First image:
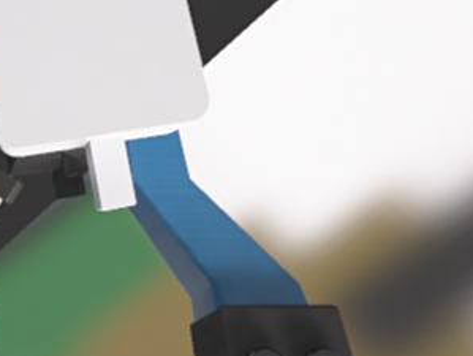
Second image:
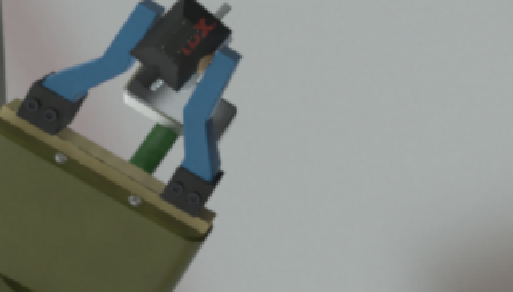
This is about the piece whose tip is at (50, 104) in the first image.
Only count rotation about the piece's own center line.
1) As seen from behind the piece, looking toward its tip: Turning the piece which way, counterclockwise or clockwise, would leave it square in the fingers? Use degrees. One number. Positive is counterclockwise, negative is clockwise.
-9

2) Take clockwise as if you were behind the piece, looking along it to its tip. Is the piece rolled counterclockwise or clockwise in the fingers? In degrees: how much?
counterclockwise, 9°

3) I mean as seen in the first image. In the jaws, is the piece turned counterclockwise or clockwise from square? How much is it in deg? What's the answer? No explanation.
counterclockwise, 9°
